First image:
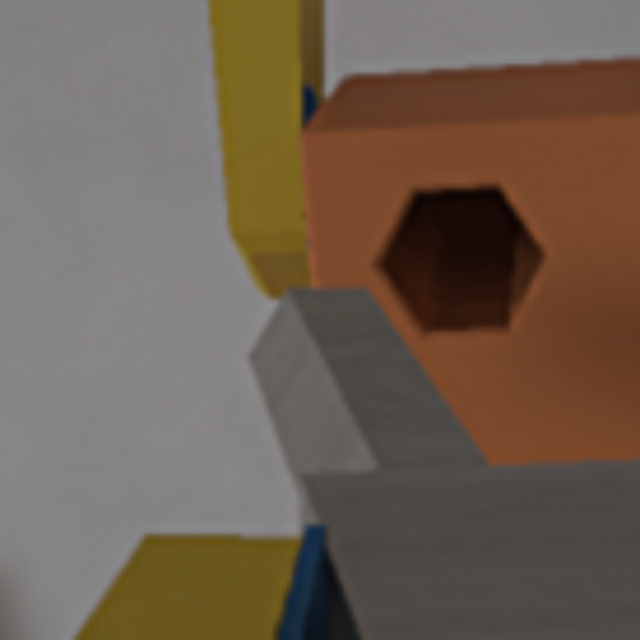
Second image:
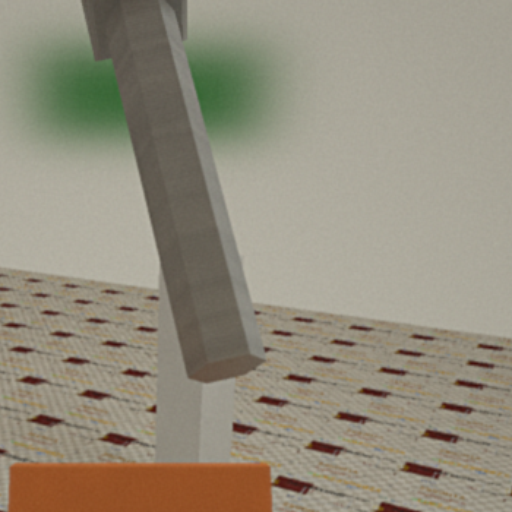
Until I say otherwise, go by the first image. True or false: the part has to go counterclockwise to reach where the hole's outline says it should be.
True.
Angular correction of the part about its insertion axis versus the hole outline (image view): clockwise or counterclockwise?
counterclockwise
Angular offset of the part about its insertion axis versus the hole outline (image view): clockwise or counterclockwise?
clockwise
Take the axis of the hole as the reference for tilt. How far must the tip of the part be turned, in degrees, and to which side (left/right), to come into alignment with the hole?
12 degrees, right
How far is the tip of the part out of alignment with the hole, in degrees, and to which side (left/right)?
12 degrees, left
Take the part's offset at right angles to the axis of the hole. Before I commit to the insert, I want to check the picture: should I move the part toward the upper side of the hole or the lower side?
Move it toward the upper side in the picture.
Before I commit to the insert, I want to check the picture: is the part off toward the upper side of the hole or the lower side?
It's off toward the lower side in the picture.
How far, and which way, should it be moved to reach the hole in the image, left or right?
9 mm right
